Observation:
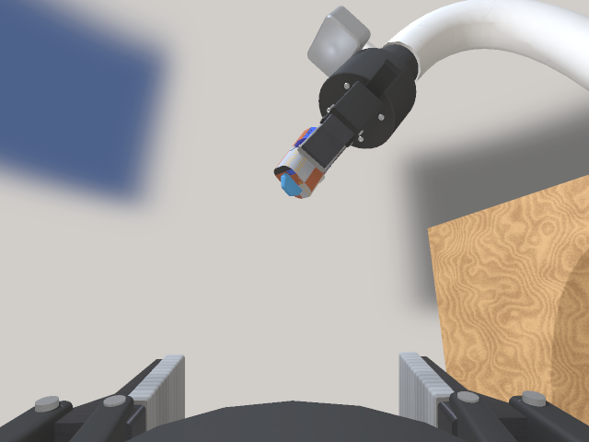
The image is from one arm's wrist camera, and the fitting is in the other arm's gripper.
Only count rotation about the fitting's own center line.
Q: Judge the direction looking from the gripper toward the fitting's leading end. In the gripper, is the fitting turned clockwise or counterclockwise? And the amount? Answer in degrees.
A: 20° counterclockwise
